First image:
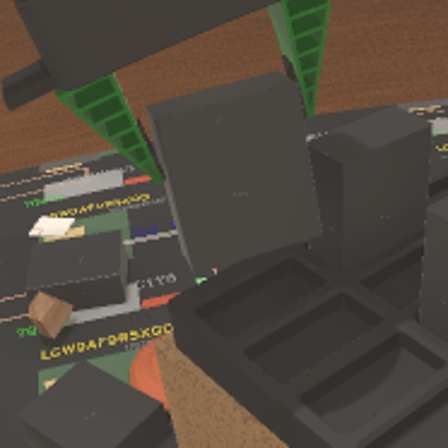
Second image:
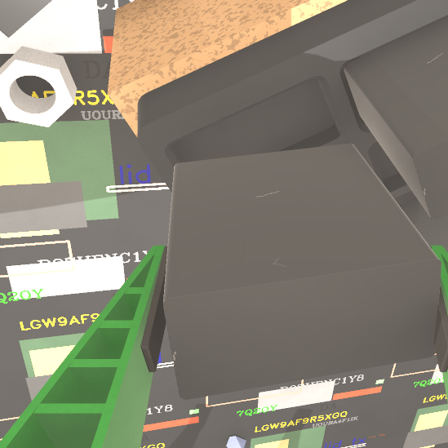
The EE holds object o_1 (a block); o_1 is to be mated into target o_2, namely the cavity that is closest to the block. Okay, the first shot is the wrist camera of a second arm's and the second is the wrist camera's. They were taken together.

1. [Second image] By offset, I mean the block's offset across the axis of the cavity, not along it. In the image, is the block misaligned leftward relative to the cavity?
Yes
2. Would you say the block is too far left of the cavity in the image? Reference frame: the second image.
Yes
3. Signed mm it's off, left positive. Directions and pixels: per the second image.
2.0 mm
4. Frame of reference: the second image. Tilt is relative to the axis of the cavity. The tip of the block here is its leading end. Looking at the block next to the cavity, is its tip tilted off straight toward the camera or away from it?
Its tip is tilted off away from the camera.
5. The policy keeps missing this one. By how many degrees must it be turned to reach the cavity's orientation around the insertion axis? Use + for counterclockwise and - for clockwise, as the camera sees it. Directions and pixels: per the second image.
20°
